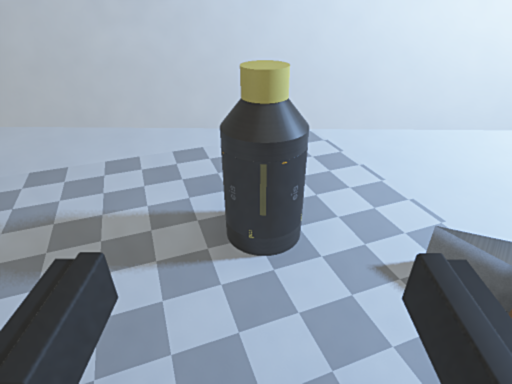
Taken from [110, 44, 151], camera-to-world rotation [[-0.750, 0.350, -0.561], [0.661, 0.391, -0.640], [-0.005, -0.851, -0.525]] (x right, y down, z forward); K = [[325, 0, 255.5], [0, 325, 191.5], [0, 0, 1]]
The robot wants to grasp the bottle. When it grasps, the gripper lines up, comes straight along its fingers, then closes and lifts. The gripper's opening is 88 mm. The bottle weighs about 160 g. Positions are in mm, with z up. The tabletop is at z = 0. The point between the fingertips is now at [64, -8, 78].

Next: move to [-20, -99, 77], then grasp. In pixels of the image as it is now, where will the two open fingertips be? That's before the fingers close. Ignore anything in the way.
[191, 129] and [332, 129]

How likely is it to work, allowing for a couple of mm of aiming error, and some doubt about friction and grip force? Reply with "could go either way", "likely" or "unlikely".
likely

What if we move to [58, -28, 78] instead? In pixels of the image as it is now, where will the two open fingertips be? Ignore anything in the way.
[109, 237] and [361, 237]

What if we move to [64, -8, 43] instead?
[135, 346] and [383, 348]
